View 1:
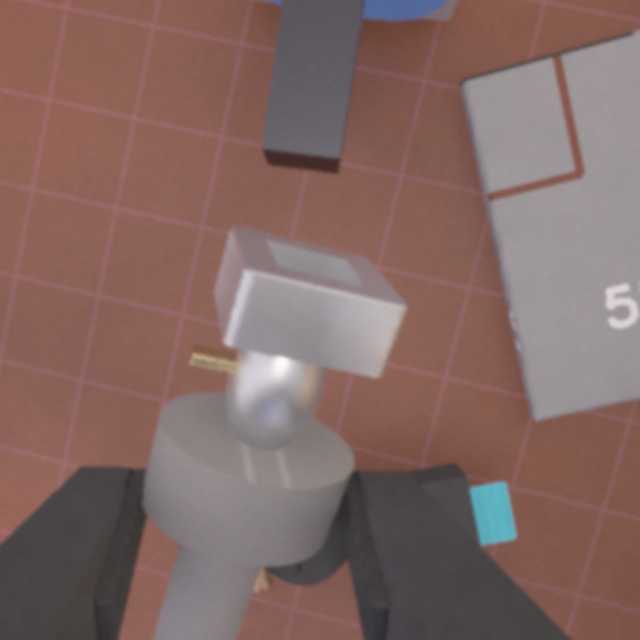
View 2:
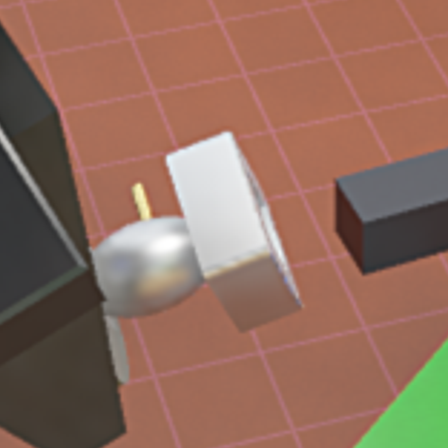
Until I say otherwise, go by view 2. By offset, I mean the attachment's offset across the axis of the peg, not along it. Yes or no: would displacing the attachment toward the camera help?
No
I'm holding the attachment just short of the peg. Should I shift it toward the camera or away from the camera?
I should shift it away from the camera.
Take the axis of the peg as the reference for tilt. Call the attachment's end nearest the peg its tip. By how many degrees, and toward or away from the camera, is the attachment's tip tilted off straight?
19 degrees, toward the camera.
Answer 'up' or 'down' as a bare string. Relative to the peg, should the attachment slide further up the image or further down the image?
down
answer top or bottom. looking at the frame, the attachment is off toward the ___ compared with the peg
top
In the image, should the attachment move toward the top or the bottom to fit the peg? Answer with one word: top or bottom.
bottom
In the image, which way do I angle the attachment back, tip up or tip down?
Tip down
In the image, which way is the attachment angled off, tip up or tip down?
Tip up
